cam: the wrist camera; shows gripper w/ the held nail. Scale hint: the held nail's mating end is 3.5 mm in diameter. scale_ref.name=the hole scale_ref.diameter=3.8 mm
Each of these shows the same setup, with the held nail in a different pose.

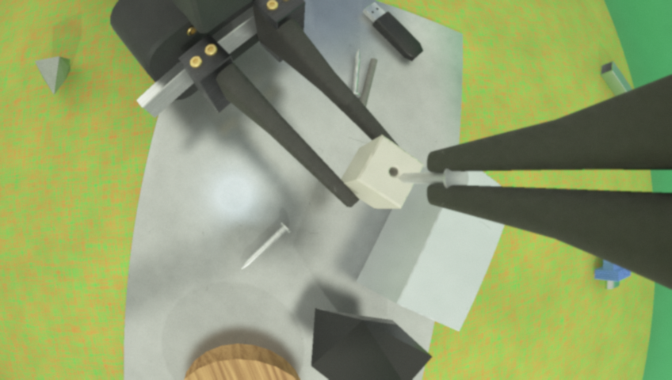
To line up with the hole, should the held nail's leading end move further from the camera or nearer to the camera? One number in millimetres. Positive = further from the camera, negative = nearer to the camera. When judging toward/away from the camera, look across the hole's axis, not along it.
2.7

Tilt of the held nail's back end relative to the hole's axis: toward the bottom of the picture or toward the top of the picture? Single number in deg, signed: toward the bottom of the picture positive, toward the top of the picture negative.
5.0

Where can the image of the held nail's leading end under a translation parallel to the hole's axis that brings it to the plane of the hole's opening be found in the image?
(389, 179)

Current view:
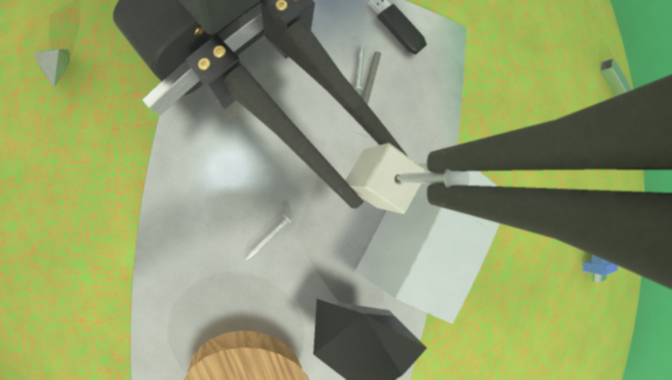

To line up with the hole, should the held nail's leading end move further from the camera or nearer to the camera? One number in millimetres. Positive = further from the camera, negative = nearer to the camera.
6.9

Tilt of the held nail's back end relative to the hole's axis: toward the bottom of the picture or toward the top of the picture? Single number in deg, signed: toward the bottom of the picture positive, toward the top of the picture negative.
0.0

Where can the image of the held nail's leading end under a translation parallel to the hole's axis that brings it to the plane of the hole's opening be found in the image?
(383, 177)

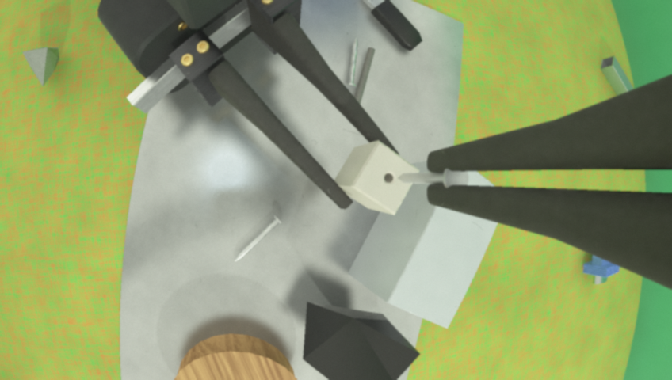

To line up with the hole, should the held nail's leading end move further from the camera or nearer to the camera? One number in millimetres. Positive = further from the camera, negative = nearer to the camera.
0.0

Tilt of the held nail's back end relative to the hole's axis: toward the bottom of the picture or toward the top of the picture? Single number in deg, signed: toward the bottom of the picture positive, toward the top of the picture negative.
0.0

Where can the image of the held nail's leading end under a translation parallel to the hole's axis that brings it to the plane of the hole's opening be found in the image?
(389, 177)

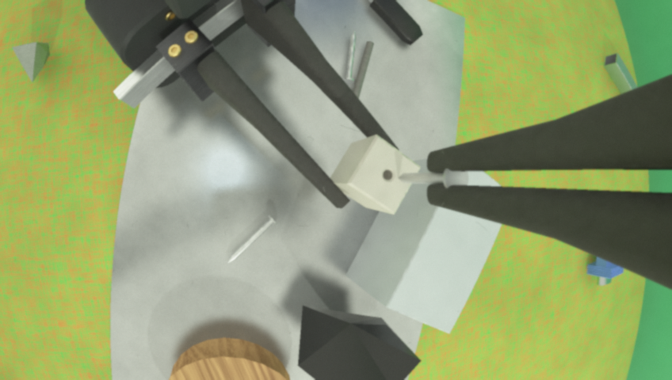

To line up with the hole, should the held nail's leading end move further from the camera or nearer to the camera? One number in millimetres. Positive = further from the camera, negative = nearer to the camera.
-3.7

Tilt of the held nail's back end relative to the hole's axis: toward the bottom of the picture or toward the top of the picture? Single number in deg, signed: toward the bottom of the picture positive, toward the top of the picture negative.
0.0

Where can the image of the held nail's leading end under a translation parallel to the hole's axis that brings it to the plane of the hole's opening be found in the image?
(398, 178)

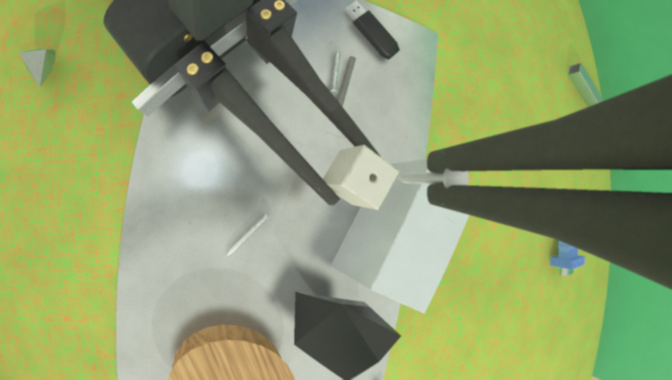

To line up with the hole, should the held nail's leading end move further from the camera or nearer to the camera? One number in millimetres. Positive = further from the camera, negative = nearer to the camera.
3.5

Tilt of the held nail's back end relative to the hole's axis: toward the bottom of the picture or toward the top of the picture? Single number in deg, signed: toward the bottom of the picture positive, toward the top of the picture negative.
-0.2

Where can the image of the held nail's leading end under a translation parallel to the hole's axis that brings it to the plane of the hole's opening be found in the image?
(366, 177)

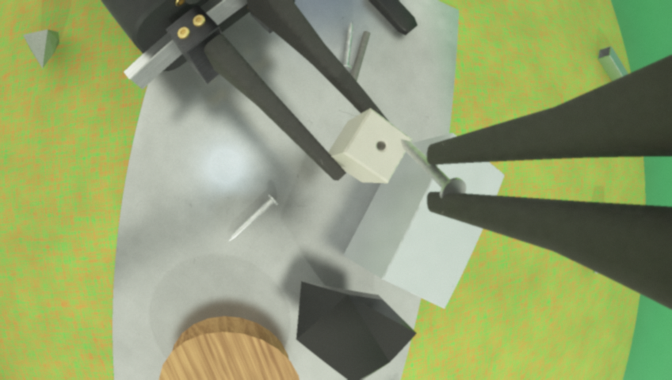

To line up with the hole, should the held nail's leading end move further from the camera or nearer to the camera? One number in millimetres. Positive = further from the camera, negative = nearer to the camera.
-2.9

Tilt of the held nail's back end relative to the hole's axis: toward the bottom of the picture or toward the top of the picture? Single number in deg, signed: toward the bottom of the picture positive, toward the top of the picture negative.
27.2

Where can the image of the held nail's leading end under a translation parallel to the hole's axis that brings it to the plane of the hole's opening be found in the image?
(388, 142)
